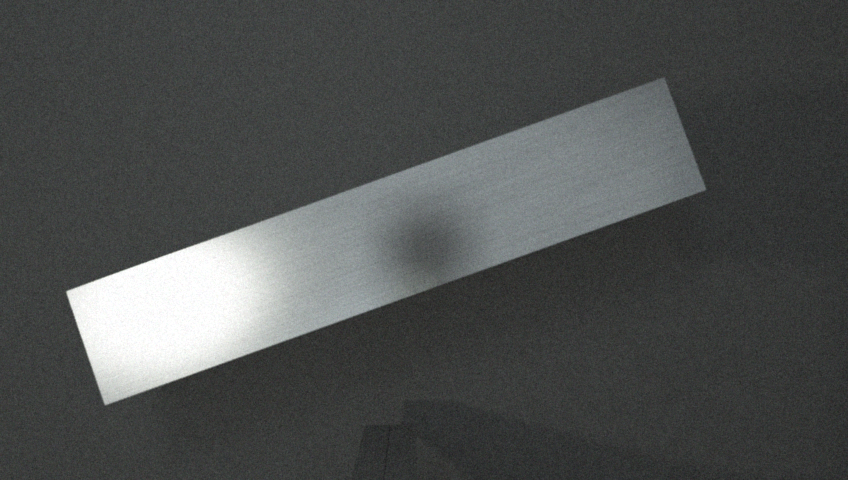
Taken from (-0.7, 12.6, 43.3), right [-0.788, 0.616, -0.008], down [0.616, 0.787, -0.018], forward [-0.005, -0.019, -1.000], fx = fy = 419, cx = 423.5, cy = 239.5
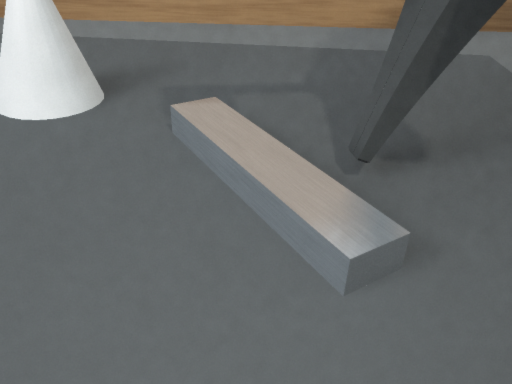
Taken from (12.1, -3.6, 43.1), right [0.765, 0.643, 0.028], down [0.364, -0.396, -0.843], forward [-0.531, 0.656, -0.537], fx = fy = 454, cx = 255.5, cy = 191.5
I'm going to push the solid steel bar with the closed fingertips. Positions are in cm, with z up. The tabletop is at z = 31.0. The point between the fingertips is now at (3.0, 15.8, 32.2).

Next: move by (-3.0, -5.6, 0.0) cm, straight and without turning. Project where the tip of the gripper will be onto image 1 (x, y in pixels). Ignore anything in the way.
(349, 196)

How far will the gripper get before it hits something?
About 2.9 cm

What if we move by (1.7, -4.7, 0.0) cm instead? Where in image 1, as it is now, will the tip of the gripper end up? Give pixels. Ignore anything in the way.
(230, 331)
